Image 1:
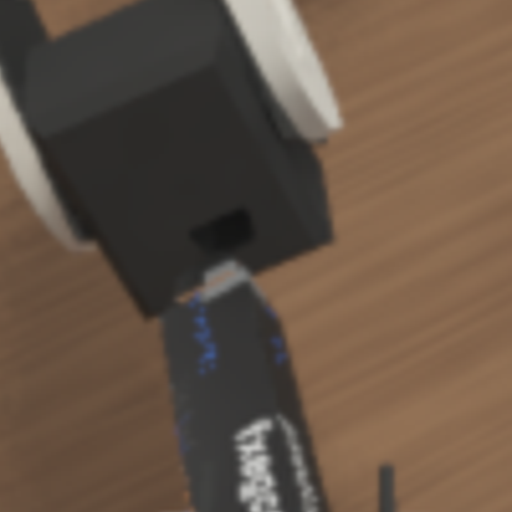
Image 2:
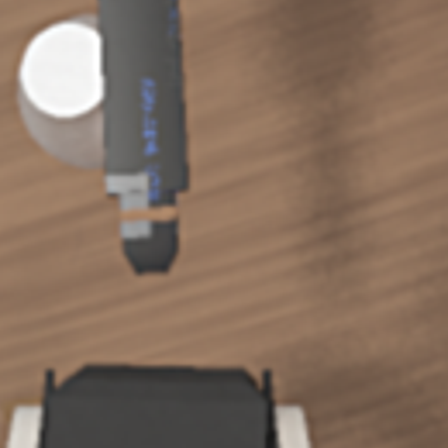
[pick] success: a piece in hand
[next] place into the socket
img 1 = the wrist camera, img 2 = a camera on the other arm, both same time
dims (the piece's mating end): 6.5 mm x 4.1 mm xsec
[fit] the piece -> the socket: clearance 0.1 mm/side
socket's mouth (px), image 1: x=224, y=234
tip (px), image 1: x=210, y=267
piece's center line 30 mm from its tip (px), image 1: x=247, y=448
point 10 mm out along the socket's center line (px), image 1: x=229, y=289
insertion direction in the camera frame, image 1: [-0.11, -0.37, 0.92]
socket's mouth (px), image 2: x=148, y=368
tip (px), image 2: x=152, y=274
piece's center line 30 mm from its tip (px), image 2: x=138, y=13
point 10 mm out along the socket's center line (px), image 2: x=151, y=282
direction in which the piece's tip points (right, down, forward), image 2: [0.05, 0.97, -0.23]
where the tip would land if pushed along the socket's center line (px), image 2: x=149, y=370
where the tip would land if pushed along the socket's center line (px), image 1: x=205, y=207
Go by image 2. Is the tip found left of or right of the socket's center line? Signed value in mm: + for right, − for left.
+0.1
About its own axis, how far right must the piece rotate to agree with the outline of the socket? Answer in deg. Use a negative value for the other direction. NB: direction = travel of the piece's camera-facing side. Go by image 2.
-3.6
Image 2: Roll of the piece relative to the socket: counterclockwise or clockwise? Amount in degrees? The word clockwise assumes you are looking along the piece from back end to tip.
counterclockwise, 3.6°
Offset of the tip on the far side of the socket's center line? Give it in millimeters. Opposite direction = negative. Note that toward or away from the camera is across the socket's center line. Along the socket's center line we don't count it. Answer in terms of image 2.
-3.9
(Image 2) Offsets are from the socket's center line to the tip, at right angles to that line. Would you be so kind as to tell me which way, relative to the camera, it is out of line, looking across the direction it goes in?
Toward the camera
